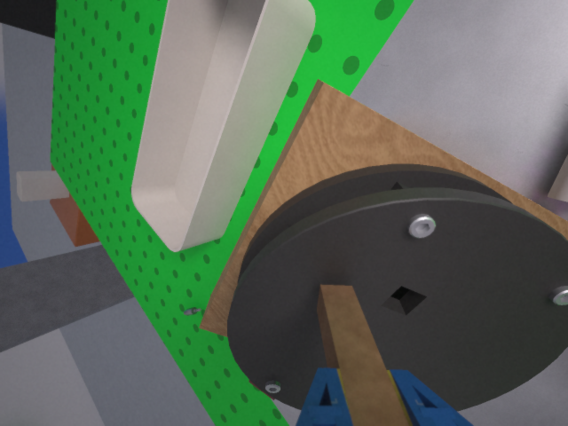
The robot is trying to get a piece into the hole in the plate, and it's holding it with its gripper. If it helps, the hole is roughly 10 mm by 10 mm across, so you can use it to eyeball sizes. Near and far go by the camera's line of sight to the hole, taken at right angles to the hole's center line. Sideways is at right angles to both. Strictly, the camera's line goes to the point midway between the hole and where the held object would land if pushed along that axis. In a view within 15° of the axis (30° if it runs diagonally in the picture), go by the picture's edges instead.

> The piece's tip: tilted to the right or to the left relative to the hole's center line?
Left
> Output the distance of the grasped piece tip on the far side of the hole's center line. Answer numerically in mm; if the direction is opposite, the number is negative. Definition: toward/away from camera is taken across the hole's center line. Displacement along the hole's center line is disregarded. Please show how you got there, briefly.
Tip at (334, 298), hole at (403, 301)
Gap along the axis ≈ 2.8 mm
Pushed straight in, it lands at (332, 290)
Its miss has a component of 26.0 px nearer to the camera
Scale that way ≈ 2.23 px/mm
Offset = 26.0 / 2.23 = 11.7 mm
Final answer: -11.7
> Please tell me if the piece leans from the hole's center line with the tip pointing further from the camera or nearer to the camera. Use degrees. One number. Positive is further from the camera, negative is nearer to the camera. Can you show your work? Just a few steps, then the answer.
Tip at (334, 298)
30 mm back along its center line: (364, 405)
If it were straight, that would be at (354, 416)
The difference has a component of 7.8 px nearer to the camera
At about 2.62 px/mm, that's 7.8 / 2.62 = 3.0 mm
Its tail end leans asin(3.0 / 30) = 6° that way, so its tip points further from the camera
Final answer: 6
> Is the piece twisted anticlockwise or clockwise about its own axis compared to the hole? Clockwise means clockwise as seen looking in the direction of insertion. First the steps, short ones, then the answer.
Across its tip, its midline runs from (318, 297) to (349, 298)
Matched to the hole, that would run from (320, 292) to (347, 303)
So it's rolled about 23° anticlockwise
Final answer: Anticlockwise
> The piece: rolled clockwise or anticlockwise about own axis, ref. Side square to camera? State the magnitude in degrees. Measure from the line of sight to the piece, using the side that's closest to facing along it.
Clockwise, 20°
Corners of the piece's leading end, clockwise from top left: (320, 284), (352, 285), (347, 310), (316, 309)
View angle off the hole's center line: 52°
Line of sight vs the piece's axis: 42°
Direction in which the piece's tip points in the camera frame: [-0.02, -0.39, 0.92]
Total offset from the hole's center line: 22.9 mm
